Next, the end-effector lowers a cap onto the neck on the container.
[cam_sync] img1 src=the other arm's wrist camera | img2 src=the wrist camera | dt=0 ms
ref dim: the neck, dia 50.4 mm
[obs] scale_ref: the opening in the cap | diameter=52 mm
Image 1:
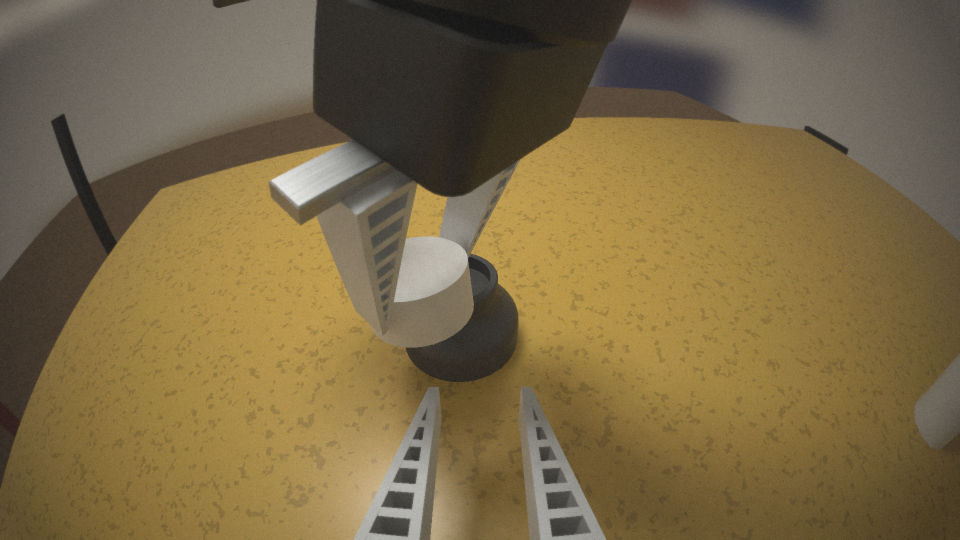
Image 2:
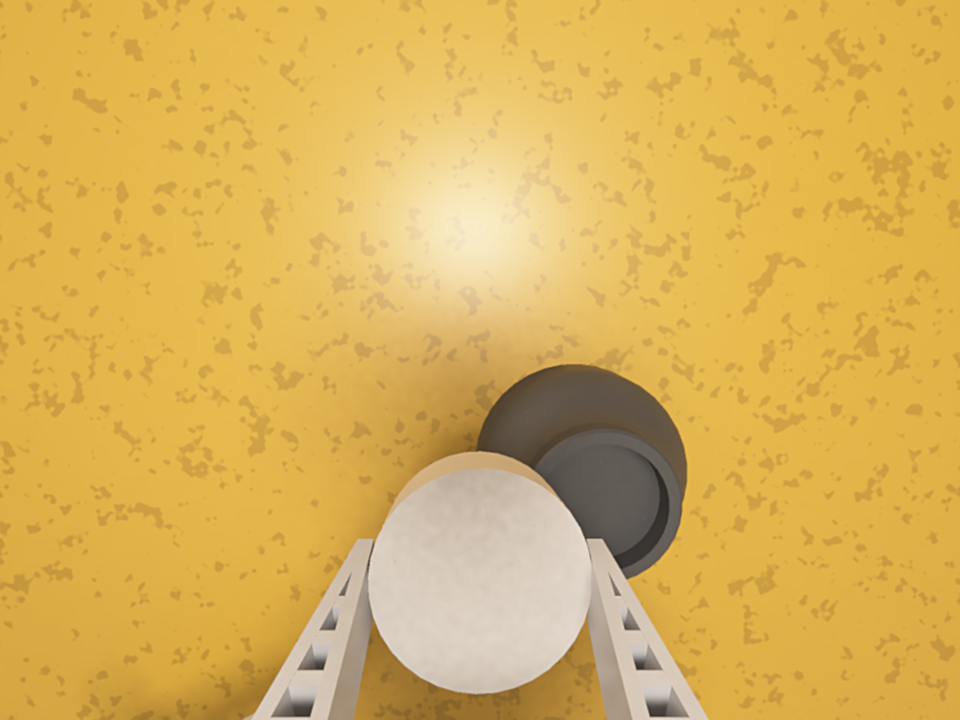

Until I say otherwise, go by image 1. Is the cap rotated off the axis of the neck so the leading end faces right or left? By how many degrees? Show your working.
Leading end at (420, 309)
20 mm back along its center line: (413, 278)
If it were straight, that would be at (416, 280)
The difference has a component of 2.7 px left
At about 2.04 px/mm, that's 2.7 / 2.04 = 1.3 mm
Its tail end leans asin(1.3 / 20) = 4° that way, so its leading end points right
Answer: Right, 4°

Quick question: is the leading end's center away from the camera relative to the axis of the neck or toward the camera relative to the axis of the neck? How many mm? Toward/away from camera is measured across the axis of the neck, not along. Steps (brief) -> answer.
Image 1: leading end at (420, 309), neck at (456, 276)
Image 2: leading end at (477, 545), neck at (603, 508)
Let g be the gap along the axis, d the offset away from image 1's camera, and s the offset to the right in image 1
s ≈ -21.9 mm
In image 1 it looks -16.1 mm out along the axis: 0.77 g + 0.64 d + 0.04 s = -16.1
In image 2 it looks -37.4 mm across the axis (right is positive): 0.98 d + 0.19 s = -37.4
Solving: g = 8.4 mm, d = -33.9 mm
Answer: Toward, 33.9 mm

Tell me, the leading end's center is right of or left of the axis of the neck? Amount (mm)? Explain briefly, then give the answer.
Leading end at (420, 309), neck at (456, 276)
Gap along the axis ≈ 8.6 mm
Pushed straight on, it lands at (422, 320)
Its miss has a component of 38.4 px left
Scale that way ≈ 1.76 px/mm
Offset = 38.4 / 1.76 = 21.8 mm
Answer: Left, 21.8 mm

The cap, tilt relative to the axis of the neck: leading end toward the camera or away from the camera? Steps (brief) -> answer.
If it were straight, the cap would be seen about 46° from end-on
It's seen about 51° from end-on
Its tail end leans 51 - 46 = 5° away from the camera, so its leading end points toward the camera
Answer: Toward
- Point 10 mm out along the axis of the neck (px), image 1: (455, 263)
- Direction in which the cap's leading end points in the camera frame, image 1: [0.09, 0.82, 0.56]
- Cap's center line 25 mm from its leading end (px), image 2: (480, 576)
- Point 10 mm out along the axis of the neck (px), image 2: (611, 521)
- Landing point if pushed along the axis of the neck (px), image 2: (476, 533)
